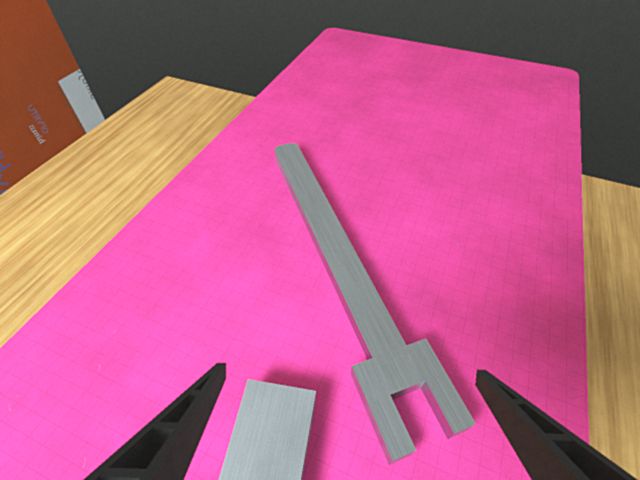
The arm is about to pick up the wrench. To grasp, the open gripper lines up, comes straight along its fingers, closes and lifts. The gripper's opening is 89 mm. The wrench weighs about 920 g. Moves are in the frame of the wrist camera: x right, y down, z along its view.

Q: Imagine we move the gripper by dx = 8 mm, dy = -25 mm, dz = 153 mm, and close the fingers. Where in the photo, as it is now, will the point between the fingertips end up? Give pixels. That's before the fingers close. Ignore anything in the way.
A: (344, 269)

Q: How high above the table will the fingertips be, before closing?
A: 14 mm

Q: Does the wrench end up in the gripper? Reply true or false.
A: false

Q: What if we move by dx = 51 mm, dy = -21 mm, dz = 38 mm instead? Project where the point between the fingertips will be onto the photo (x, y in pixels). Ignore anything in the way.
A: (456, 299)

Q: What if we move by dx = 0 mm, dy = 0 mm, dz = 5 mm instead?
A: (349, 368)

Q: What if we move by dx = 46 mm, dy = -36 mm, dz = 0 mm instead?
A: (479, 274)

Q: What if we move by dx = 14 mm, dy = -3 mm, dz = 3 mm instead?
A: (388, 362)
